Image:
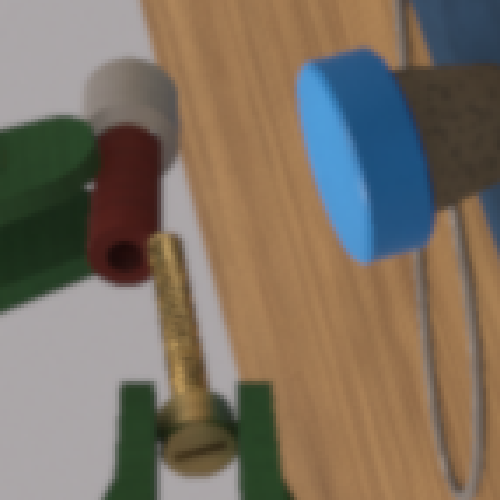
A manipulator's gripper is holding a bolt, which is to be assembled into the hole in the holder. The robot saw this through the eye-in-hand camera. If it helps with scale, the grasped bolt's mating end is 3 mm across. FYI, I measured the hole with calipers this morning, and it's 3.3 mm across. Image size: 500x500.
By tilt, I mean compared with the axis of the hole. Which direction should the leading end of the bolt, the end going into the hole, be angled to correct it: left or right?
right

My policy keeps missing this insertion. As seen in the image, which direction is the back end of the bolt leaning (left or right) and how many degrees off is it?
Right, 6 degrees

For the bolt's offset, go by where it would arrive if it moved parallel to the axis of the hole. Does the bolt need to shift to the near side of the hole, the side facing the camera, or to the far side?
far

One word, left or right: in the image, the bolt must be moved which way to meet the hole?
left
